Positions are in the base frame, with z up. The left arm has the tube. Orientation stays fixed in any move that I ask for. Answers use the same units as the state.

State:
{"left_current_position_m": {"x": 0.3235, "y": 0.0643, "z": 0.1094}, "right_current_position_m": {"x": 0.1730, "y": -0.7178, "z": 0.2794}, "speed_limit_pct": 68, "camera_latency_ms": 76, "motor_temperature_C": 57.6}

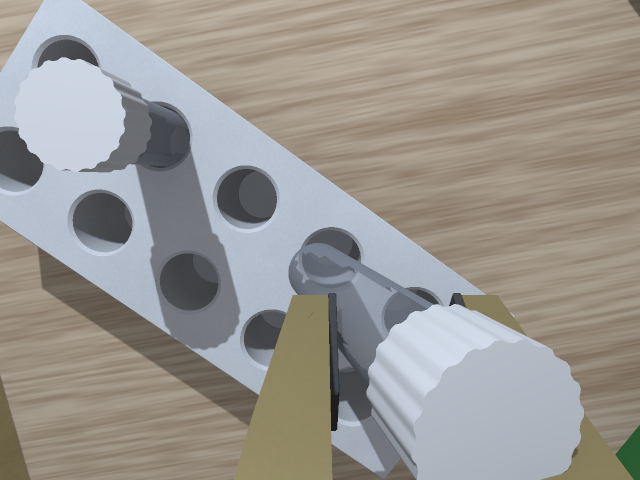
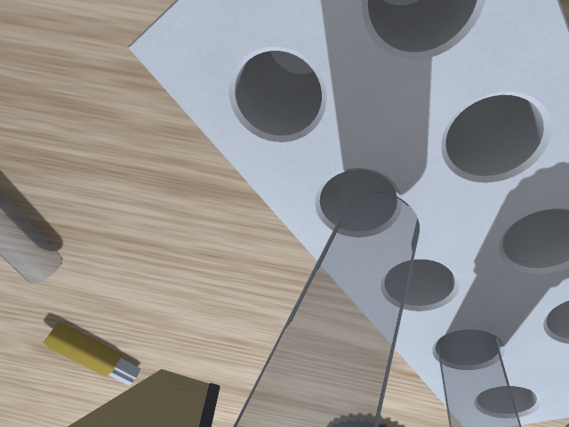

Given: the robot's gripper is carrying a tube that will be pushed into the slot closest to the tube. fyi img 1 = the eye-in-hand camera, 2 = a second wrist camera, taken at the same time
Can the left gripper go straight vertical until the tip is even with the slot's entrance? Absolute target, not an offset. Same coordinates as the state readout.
{"x": 0.3235, "y": 0.0643, "z": 0.1020}
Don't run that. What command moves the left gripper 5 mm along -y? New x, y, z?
{"x": 0.3235, "y": 0.0593, "z": 0.1094}
